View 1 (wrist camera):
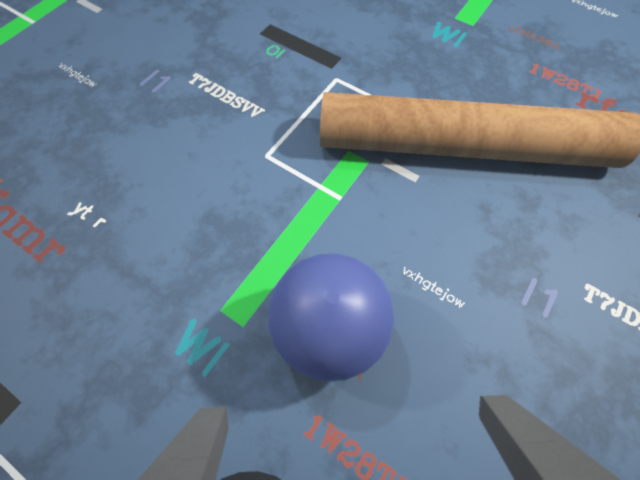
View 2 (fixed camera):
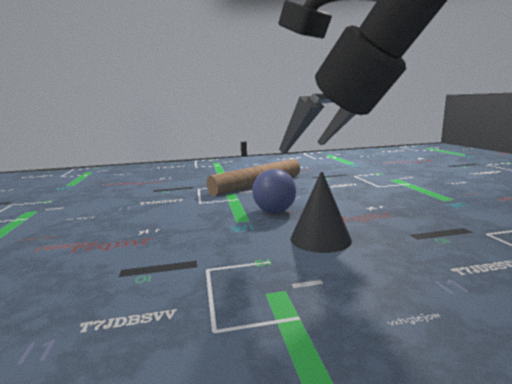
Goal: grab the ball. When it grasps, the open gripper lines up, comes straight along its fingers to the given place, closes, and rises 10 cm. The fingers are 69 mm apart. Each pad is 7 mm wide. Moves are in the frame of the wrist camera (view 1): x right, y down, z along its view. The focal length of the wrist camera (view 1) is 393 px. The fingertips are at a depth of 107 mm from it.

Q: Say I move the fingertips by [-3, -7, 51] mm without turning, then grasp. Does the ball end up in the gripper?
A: No

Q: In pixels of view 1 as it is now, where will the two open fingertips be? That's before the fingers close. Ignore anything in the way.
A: [248, 342] and [420, 336]
